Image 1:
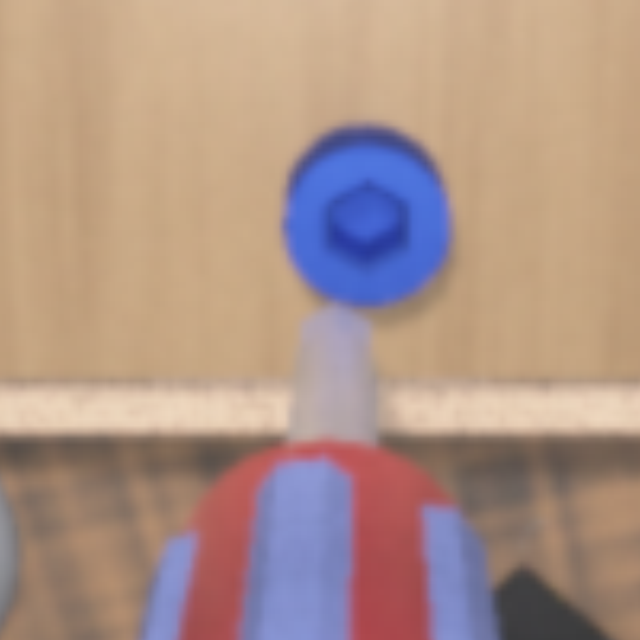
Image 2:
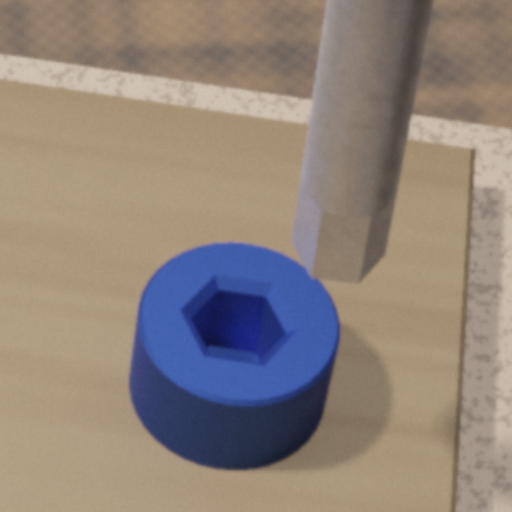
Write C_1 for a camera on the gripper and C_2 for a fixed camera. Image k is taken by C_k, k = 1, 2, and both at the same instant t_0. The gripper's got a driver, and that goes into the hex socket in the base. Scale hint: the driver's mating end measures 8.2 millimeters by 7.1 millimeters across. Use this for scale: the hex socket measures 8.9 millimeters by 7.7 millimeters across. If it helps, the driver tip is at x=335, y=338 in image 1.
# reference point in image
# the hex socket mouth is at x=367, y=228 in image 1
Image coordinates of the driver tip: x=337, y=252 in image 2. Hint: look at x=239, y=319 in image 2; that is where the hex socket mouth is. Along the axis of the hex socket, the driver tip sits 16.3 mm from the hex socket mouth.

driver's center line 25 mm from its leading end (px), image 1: x=332, y=423
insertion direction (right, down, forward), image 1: [0.00, -0.39, 0.92]
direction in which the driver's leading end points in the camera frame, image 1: [0.02, -0.37, 0.93]
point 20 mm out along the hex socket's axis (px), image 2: x=264, y=181
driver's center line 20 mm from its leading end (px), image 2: x=362, y=102
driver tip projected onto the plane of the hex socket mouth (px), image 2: x=313, y=363
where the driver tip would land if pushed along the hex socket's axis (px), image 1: x=334, y=289

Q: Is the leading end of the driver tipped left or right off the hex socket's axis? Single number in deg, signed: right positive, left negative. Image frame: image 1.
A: 1

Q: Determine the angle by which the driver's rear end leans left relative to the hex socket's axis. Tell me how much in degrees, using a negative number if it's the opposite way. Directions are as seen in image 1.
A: 1

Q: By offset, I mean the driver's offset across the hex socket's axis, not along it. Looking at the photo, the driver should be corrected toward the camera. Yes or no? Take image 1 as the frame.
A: Yes

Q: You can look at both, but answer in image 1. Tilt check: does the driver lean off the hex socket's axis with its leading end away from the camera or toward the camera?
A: away

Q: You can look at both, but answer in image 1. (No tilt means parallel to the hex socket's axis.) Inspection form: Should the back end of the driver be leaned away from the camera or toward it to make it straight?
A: The back end should be leaned 2° away from the camera.

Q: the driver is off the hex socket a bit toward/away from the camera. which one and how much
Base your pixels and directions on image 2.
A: toward, 3 mm
